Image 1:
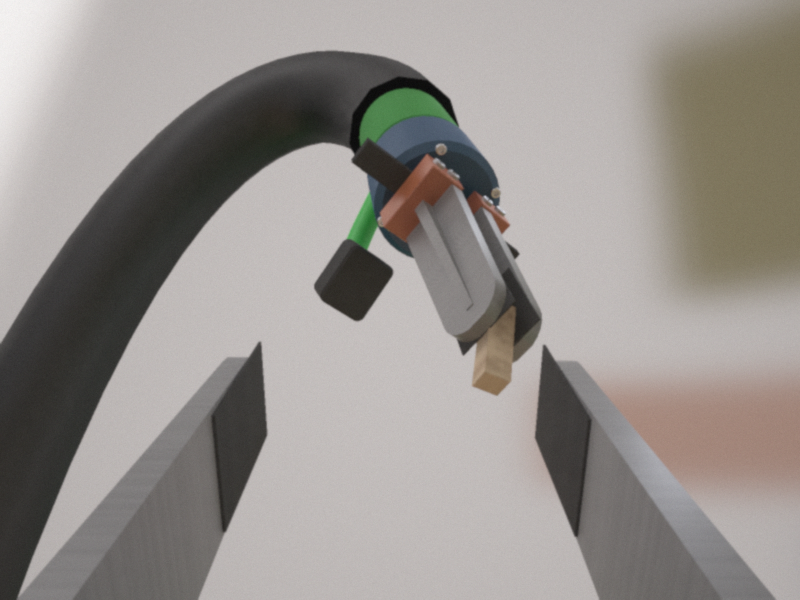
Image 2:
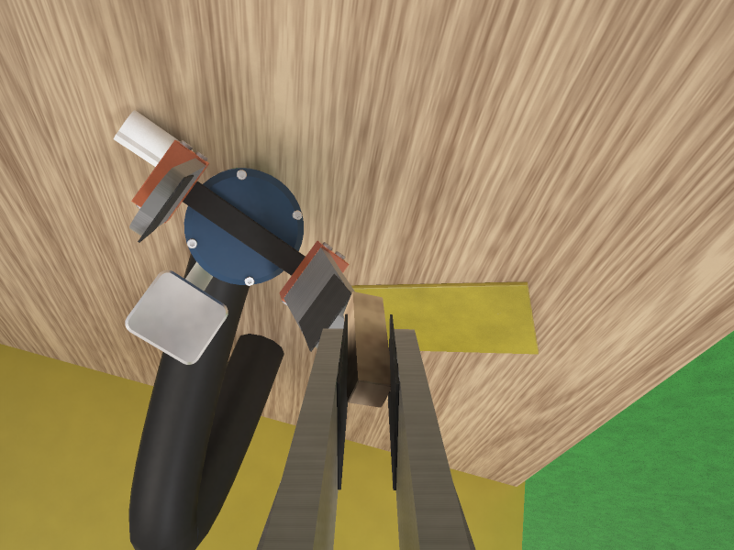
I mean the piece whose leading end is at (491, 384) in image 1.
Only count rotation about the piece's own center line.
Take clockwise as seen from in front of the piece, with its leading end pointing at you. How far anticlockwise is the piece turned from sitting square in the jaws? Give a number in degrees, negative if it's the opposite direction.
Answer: +18
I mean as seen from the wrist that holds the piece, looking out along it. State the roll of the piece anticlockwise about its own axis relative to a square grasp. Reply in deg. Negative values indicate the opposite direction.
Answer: -18
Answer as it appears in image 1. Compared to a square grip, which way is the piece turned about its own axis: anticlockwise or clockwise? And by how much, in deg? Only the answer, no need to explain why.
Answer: 18 degrees anticlockwise
